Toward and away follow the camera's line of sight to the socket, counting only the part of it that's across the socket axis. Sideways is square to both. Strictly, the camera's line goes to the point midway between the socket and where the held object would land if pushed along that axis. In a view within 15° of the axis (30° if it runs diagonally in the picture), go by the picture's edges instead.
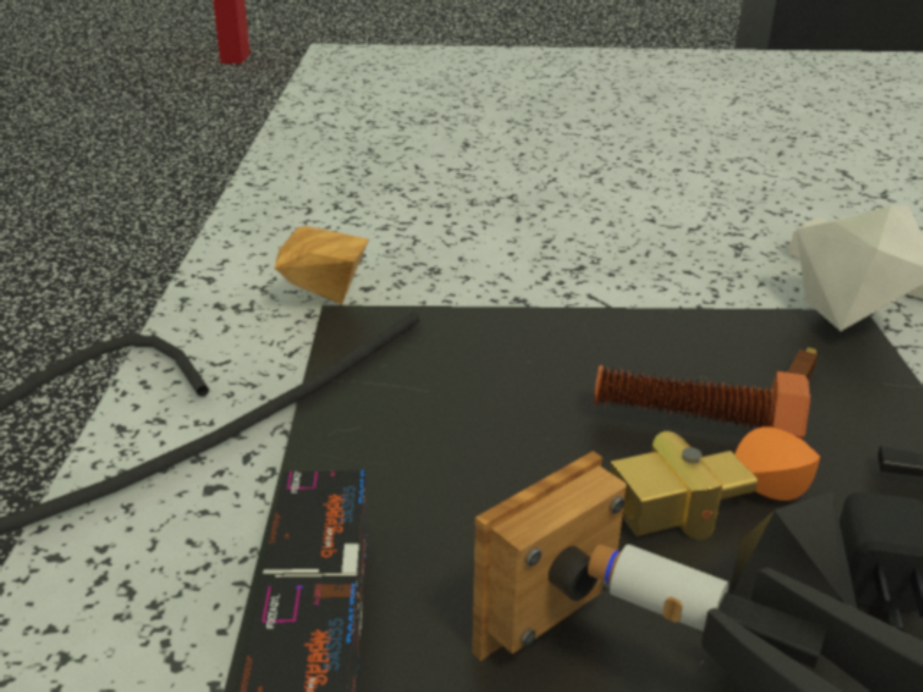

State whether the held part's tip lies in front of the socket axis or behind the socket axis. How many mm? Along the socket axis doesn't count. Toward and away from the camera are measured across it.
8 mm in front

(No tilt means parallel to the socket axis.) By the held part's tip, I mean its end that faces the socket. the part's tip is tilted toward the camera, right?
yes

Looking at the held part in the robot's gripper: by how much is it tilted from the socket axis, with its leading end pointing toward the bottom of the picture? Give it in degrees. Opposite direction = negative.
15

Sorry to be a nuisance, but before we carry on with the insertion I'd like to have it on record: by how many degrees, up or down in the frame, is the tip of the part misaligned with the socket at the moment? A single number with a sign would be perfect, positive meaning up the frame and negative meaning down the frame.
-15°
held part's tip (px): (594, 559)
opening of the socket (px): (585, 581)
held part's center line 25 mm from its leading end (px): (669, 588)
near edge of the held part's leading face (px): (591, 556)
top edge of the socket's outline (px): (594, 568)
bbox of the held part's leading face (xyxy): [588, 544, 600, 574]
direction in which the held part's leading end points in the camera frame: [-0.87, -0.27, 0.42]
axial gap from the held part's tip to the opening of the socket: 2 mm
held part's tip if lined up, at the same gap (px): (589, 584)
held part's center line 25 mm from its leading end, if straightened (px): (655, 604)
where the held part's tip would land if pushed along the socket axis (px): (590, 556)
